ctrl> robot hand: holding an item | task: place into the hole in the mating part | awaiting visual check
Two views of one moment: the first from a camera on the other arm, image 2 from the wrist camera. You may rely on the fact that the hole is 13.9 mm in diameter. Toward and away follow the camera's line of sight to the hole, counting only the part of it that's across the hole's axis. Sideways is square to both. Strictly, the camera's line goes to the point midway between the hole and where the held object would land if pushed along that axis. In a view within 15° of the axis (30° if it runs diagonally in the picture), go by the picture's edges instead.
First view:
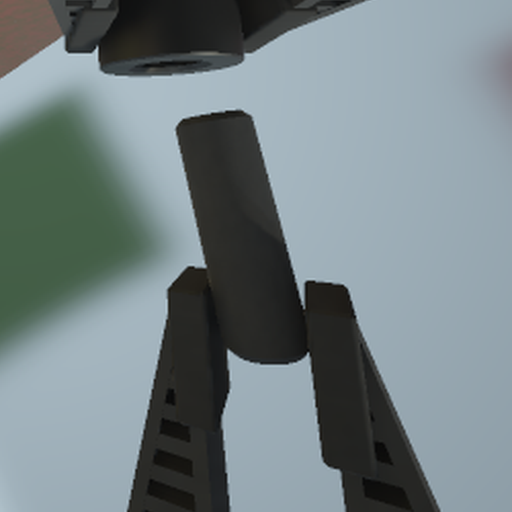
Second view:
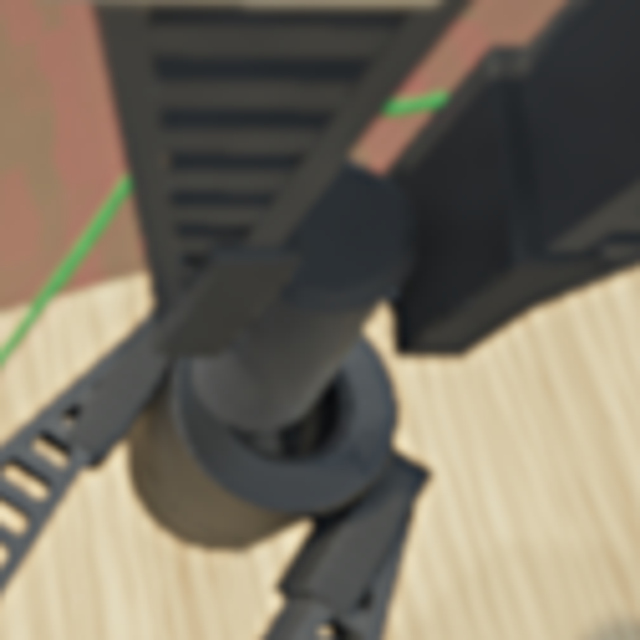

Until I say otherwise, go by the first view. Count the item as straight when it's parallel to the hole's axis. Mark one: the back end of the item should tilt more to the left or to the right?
left

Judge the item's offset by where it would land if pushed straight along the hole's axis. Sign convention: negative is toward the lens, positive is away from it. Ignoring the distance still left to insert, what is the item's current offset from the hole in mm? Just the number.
-1.3

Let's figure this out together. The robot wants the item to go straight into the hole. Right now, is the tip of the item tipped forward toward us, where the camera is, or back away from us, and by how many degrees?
Back away from us, 2 degrees.

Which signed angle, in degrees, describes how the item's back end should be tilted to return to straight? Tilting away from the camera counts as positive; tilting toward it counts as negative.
+2°

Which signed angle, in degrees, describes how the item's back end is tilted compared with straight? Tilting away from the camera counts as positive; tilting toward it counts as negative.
-2°

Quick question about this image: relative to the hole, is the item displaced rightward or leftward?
It's displaced rightward.

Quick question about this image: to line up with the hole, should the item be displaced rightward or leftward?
It should be displaced leftward.

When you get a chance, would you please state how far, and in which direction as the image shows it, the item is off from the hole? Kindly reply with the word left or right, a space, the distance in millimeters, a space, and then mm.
right 6.8 mm
